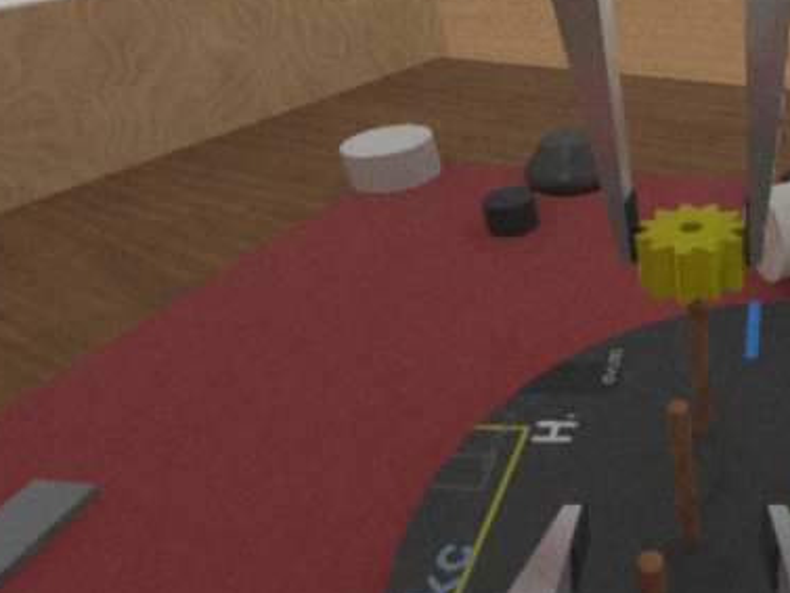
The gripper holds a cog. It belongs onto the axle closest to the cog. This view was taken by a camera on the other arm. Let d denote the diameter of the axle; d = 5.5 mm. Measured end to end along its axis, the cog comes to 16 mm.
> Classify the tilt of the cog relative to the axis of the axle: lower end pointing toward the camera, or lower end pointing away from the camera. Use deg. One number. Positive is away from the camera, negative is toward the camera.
0.0
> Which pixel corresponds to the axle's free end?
(696, 303)
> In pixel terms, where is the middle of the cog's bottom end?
(694, 276)
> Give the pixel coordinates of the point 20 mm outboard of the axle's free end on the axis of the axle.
(692, 242)
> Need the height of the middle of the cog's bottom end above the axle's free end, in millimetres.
8
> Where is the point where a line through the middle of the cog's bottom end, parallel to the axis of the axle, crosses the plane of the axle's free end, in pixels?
(695, 301)
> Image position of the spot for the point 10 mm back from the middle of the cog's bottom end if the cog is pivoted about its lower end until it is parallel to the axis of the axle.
(692, 245)
